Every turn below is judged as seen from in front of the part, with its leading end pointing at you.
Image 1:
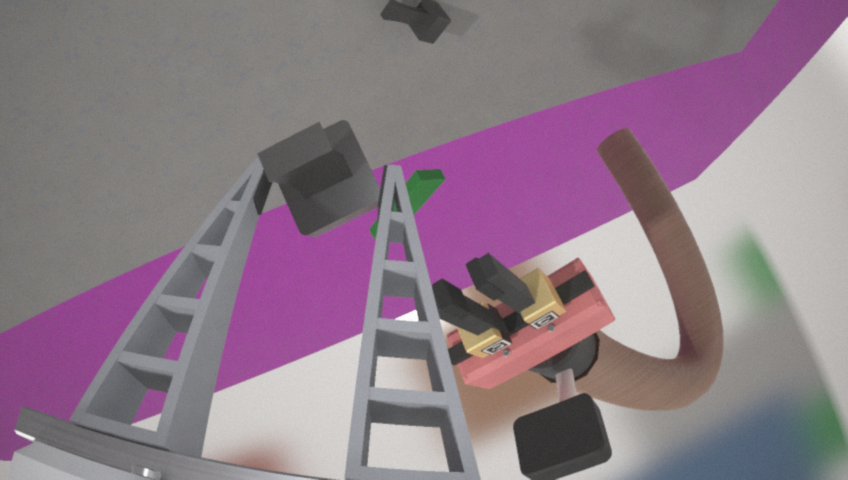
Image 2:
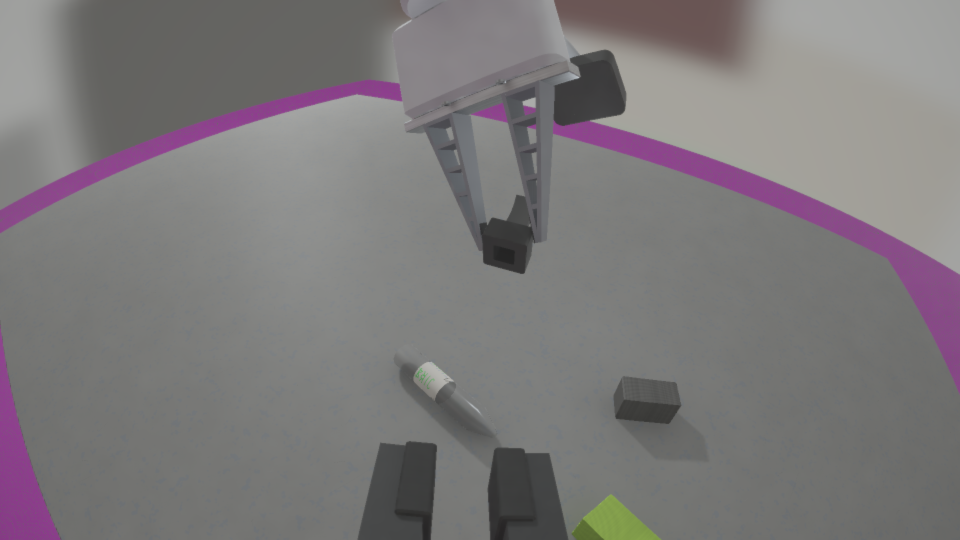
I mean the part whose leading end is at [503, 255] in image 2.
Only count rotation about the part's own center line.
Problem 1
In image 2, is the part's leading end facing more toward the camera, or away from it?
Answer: Toward
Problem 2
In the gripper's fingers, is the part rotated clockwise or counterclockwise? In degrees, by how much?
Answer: Clockwise, 30 degrees
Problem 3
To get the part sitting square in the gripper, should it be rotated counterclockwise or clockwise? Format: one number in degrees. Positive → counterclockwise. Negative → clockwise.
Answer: +30
